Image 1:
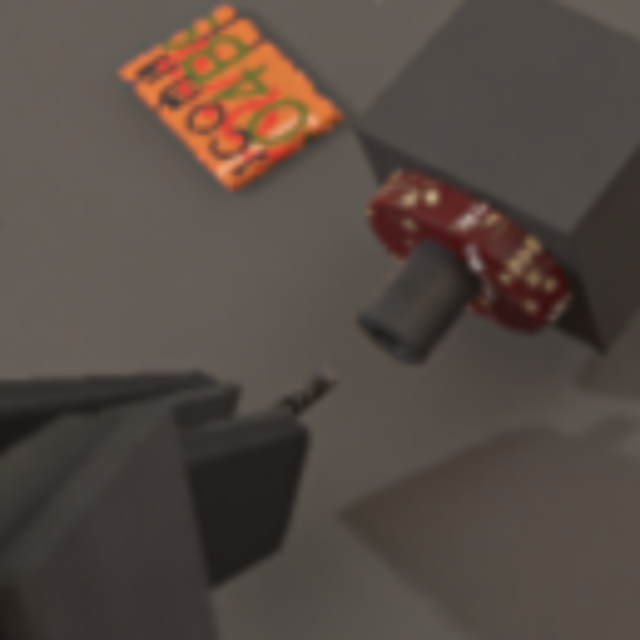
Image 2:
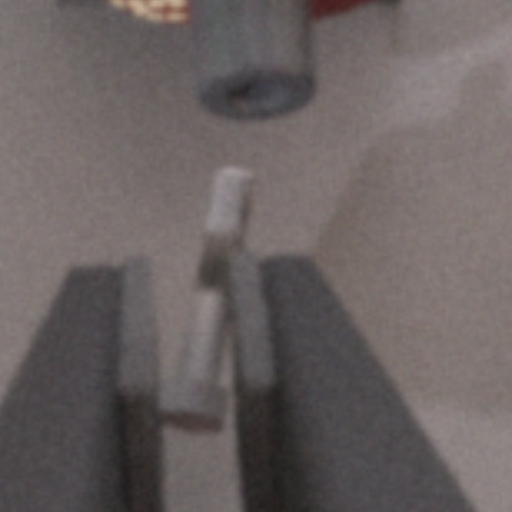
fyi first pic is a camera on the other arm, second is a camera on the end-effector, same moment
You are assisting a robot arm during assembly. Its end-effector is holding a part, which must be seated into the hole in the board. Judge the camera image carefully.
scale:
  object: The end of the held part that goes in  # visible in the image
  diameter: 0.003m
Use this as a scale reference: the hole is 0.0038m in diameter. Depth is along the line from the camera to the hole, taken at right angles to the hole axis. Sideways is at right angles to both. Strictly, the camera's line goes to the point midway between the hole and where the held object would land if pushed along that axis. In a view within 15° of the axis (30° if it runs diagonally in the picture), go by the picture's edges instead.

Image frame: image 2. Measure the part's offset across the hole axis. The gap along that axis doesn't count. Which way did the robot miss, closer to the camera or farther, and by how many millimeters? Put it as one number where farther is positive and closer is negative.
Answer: -2 mm

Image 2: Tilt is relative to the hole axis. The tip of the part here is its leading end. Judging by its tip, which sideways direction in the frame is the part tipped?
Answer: Right

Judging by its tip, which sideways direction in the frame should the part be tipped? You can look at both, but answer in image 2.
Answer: Left

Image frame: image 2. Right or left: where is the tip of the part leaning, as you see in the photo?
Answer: right

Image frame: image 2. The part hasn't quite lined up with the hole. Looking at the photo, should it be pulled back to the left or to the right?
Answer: It should be pulled back to the right.

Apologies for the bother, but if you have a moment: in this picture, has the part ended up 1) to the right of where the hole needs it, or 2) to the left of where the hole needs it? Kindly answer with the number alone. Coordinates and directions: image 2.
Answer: 2

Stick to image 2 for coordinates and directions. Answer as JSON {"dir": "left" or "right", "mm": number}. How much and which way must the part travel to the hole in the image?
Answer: {"dir": "right", "mm": 2}
